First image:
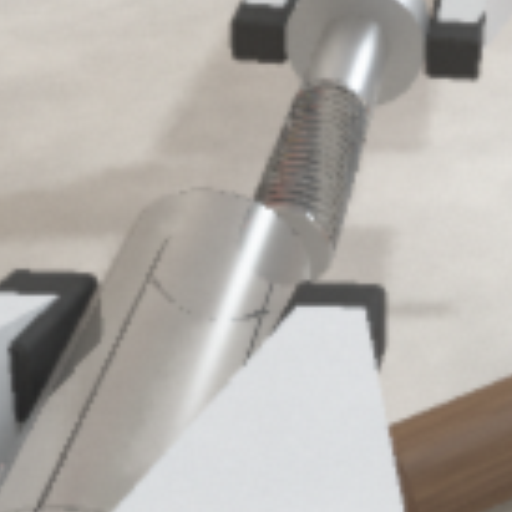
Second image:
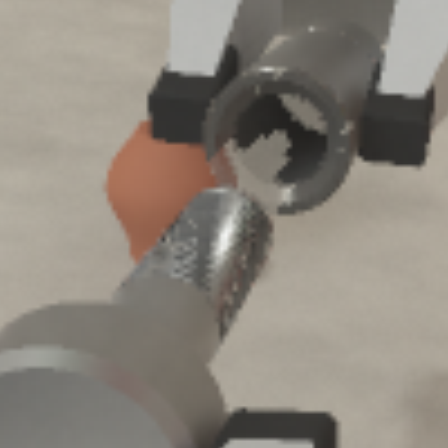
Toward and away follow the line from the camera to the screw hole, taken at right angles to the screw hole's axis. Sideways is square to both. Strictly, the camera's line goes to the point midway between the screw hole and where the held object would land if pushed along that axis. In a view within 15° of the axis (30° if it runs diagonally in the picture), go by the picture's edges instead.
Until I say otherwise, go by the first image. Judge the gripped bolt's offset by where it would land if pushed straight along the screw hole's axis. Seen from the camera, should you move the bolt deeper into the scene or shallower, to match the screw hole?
Shallower
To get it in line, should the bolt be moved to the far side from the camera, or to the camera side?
To the camera side, 7 mm.
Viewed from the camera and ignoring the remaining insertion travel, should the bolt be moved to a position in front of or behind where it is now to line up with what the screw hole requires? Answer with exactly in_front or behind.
in_front
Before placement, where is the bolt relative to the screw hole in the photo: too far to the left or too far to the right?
It's too far to the right.
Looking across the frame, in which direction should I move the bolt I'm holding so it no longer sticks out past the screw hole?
To the left.
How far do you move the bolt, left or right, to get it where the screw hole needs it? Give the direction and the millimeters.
6 mm left
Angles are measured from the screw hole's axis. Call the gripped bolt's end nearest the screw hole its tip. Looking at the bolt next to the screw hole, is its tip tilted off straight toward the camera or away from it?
Its tip is tilted off toward the camera.
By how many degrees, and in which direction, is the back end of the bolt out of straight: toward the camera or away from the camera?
2°, away from the camera
